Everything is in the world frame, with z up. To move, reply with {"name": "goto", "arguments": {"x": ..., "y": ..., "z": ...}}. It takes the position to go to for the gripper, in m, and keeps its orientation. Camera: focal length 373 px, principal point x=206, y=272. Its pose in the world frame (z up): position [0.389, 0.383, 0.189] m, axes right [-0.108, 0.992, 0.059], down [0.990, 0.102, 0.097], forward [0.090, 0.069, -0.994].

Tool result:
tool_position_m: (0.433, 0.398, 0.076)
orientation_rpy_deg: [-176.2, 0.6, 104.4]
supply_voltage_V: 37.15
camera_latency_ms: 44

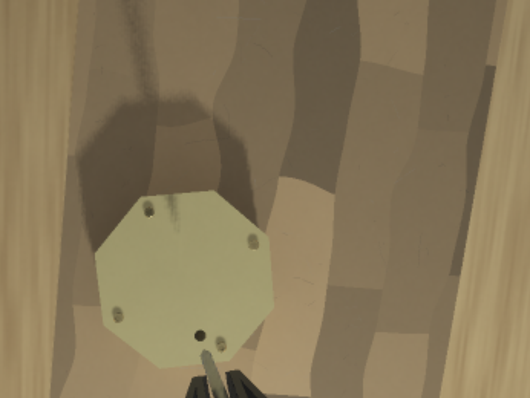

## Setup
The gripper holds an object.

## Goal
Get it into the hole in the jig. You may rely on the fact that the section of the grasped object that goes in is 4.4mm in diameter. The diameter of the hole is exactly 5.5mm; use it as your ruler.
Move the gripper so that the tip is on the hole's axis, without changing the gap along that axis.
{"name": "goto", "arguments": {"x": 0.433, "y": 0.398, "z": 0.076}}
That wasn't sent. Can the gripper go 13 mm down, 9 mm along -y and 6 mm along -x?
{"name": "goto", "arguments": {"x": 0.427, "y": 0.389, "z": 0.063}}
